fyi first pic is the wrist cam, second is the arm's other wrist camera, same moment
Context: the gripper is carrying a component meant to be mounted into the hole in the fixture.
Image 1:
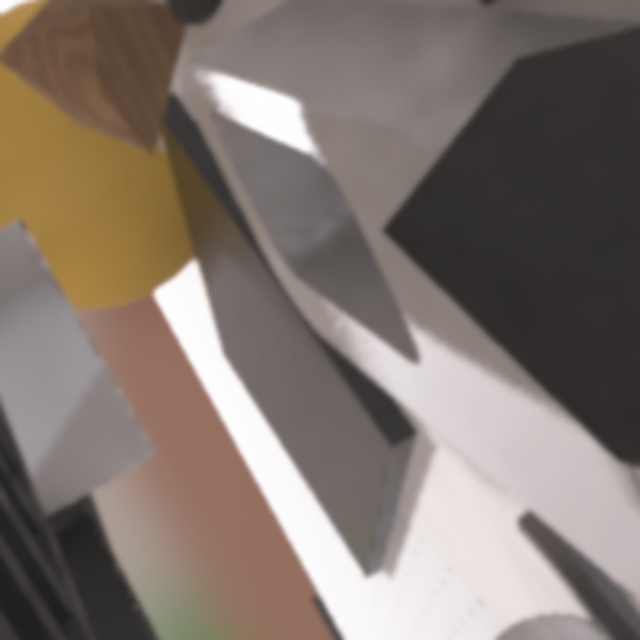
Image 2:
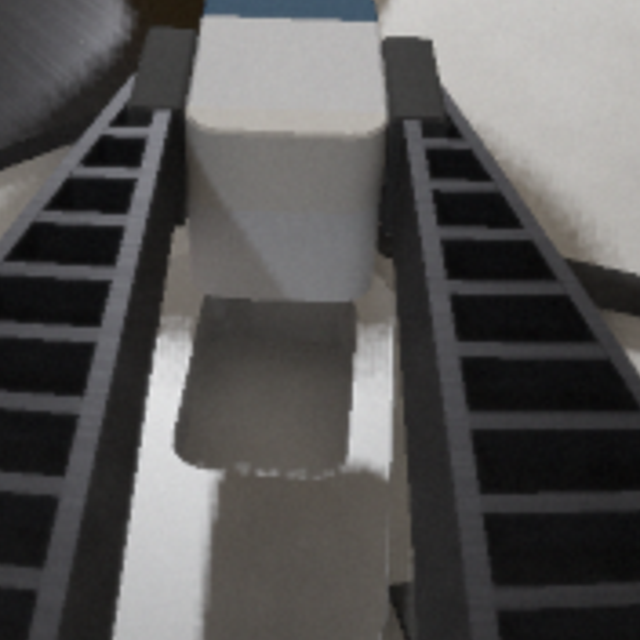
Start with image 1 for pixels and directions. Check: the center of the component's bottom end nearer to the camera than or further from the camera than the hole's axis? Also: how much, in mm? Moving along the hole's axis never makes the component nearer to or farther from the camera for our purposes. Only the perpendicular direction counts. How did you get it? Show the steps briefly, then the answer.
Image 1: leading end at (82, 324), hole at (303, 225)
Image 2: leading end at (283, 209), hole at (270, 372)
Let g be the gap along the axis, d the offset away from image 1's camera, and s the offset downward in image 1
s ≈ -3.0 mm
In image 1 it looks 29.7 mm out along the axis: 0.98 g + 0.2 d = 29.7
In image 2 it looks 25.0 mm out along the axis: 0.7 g + 0.68 d - 0.21 s = 25.0
Solving: g = 29.1 mm, d = 5.9 mm
=> further, 5.9 mm
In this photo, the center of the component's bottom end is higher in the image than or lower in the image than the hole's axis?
higher
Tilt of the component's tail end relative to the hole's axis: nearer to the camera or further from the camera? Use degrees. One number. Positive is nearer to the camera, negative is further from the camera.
0
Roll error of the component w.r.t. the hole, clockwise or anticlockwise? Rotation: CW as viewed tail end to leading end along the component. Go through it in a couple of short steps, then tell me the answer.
Across its leading end, its midline runs from (35, 242) to (128, 402)
Matched to the hole, that would run from (35, 244) to (126, 400)
So it's rolled about 4° anticlockwise
=> anticlockwise
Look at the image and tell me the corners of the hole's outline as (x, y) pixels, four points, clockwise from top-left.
(201, 104), (329, 160), (434, 381), (285, 269)
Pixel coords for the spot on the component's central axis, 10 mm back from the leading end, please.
(15, 362)
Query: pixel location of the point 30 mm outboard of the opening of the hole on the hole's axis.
(88, 348)
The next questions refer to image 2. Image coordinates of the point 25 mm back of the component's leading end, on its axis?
(288, 67)
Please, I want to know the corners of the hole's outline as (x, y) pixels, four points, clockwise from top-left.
(207, 279), (359, 291), (346, 482), (165, 465)
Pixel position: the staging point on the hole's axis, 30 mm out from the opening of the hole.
(275, 230)
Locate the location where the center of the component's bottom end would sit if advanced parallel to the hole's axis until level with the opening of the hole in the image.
(278, 346)
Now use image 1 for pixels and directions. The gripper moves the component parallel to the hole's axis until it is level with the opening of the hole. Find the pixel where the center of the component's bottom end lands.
(282, 209)
